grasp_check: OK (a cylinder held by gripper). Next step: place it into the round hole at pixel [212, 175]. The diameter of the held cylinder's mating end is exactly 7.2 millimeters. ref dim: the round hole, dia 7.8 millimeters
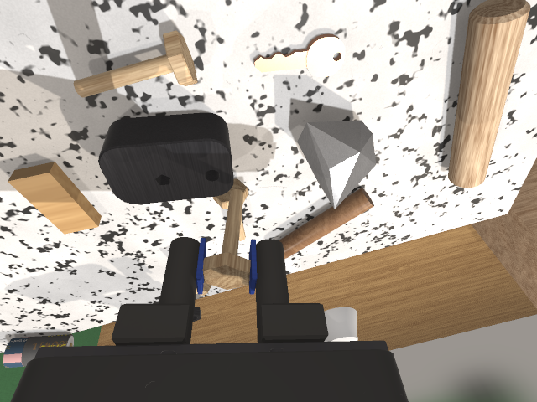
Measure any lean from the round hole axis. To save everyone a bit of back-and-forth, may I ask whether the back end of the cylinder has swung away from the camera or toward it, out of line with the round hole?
Away
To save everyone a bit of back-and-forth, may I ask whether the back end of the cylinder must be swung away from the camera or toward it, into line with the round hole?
Toward
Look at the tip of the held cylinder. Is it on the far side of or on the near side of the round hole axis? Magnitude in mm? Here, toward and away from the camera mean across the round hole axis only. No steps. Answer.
Far side, 7.9 mm
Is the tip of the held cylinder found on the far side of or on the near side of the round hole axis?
Far side
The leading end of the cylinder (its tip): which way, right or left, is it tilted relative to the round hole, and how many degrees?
Right, 10°
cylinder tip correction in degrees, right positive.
-10
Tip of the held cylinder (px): (237, 194)
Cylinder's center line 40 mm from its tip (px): (228, 259)
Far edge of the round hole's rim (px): (213, 181)
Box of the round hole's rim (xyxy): [204, 169, 219, 181]
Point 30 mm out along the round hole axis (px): (214, 219)
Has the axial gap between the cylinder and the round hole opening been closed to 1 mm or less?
No
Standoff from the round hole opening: 7.0 mm
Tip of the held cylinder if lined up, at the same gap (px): (212, 184)
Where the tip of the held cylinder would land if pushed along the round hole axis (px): (235, 184)
